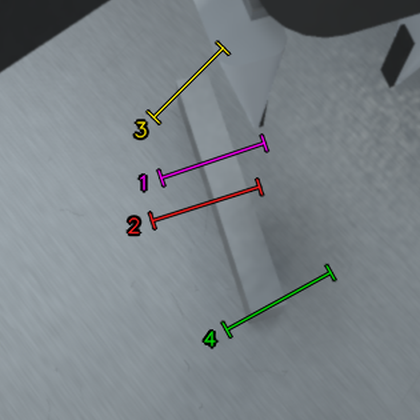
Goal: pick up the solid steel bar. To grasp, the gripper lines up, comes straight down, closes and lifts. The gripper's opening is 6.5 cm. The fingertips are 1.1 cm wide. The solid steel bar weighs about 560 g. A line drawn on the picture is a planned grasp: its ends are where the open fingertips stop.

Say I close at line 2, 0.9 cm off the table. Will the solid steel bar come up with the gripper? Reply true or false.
true
